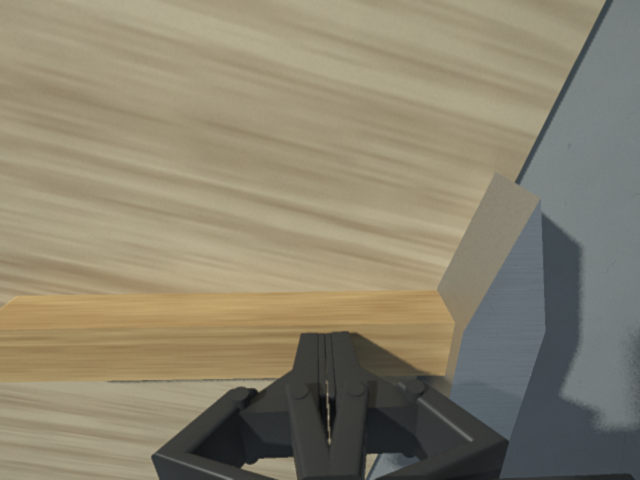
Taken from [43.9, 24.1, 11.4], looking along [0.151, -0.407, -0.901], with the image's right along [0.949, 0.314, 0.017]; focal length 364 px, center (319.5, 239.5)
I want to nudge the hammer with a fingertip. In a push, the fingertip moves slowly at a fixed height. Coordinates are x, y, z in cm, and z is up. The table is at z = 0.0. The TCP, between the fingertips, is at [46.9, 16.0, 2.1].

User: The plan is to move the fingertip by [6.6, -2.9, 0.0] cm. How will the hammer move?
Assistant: It slides, and turns counterclockwise by about 20° (seen from above).
